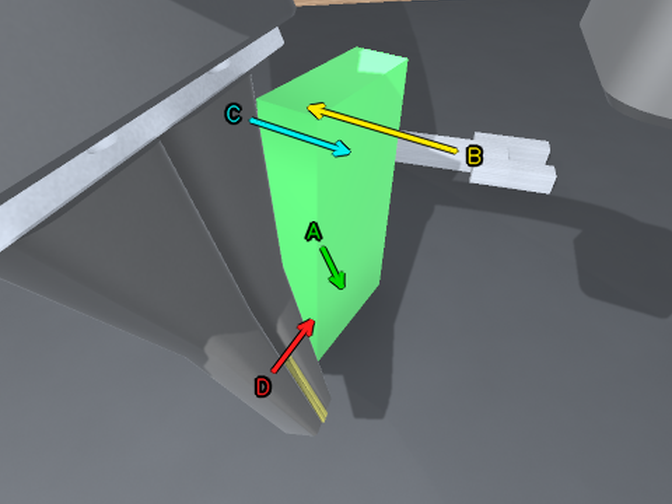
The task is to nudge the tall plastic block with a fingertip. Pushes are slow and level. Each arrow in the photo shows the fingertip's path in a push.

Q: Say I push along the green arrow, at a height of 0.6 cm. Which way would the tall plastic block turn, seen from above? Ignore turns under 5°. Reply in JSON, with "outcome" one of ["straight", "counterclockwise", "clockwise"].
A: {"outcome": "clockwise"}
